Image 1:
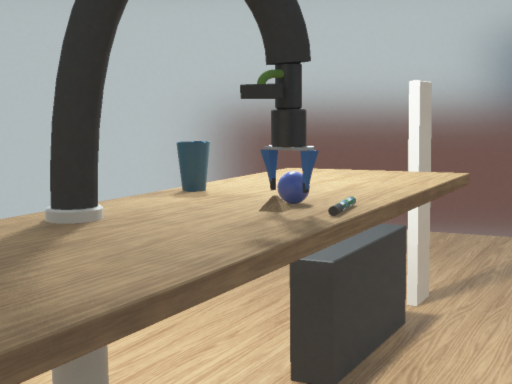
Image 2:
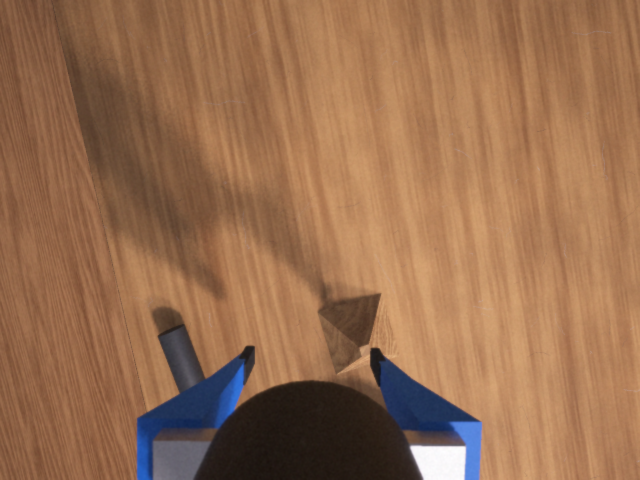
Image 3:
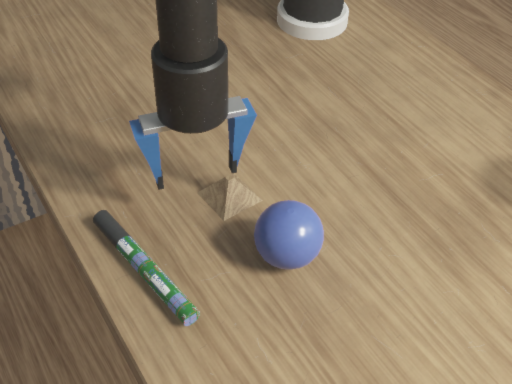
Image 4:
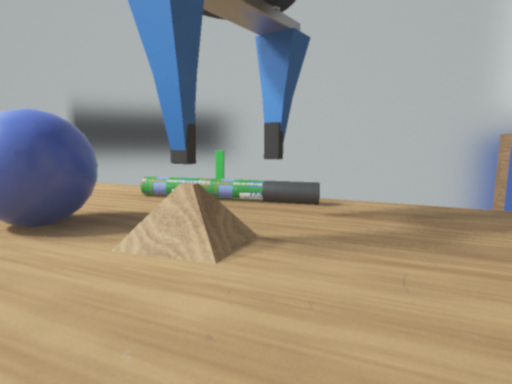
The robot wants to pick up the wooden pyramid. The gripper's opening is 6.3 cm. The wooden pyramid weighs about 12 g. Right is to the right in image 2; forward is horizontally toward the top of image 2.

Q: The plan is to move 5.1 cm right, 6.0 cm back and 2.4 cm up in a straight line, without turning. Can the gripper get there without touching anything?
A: Yes.
